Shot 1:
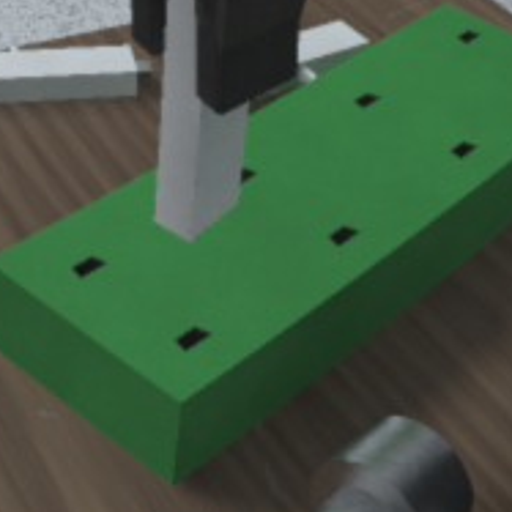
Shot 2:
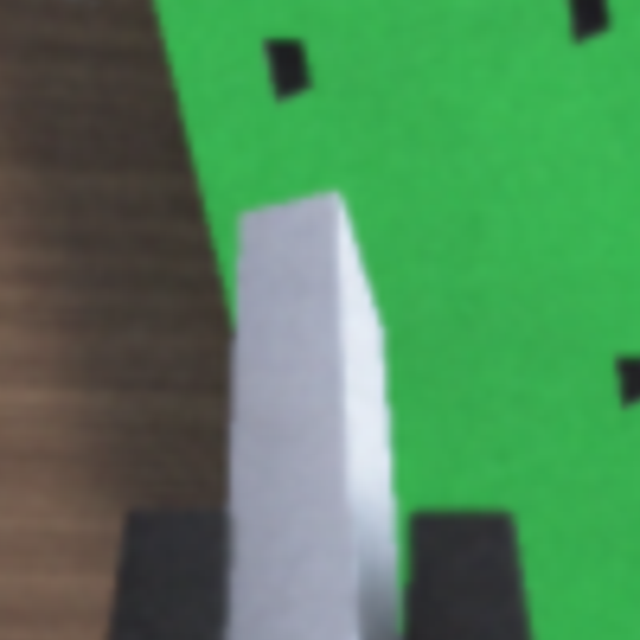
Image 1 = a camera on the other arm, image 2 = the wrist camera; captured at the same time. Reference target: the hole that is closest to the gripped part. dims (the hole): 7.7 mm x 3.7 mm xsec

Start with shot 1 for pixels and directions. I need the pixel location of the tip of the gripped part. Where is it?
(195, 231)
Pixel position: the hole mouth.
(192, 337)
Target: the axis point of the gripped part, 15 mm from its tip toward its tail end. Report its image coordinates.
(200, 173)
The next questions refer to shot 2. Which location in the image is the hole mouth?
(288, 67)
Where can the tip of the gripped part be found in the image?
(310, 237)
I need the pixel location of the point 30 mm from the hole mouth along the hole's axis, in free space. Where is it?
(314, 259)
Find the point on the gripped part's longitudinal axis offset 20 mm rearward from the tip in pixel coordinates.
(313, 389)
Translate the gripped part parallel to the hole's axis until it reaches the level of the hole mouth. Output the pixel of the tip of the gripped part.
(285, 50)
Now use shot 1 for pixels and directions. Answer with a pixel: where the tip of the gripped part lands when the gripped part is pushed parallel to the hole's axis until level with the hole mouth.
(184, 342)
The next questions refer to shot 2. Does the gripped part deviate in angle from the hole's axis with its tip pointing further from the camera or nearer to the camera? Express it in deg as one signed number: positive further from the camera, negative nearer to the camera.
4
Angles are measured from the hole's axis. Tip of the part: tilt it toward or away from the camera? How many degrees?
Toward, 4°
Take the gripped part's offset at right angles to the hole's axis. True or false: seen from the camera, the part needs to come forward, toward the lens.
False
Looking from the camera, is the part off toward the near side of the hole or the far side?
Near side
